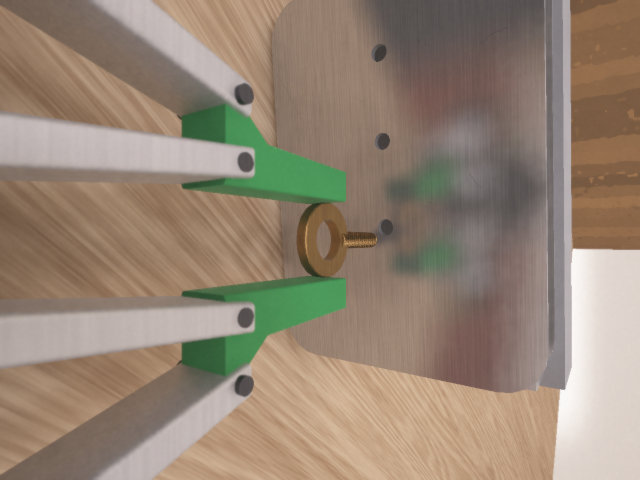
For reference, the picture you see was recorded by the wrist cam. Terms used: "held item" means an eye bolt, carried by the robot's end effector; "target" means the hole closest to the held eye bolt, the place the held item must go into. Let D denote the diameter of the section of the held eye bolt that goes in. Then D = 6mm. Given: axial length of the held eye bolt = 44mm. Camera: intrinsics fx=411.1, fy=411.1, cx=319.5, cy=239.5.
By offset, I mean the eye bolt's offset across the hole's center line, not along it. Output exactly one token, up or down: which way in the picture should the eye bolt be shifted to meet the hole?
up

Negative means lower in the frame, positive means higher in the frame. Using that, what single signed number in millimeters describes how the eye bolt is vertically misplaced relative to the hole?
-3.9 mm

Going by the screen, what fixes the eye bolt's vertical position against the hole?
Bring it higher

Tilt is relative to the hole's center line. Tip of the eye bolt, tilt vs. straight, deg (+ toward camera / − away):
-2°

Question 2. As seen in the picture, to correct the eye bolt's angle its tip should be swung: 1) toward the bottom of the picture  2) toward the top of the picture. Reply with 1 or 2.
2

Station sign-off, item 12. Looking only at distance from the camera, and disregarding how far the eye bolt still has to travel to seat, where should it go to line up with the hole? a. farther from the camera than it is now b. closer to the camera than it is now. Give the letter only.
b
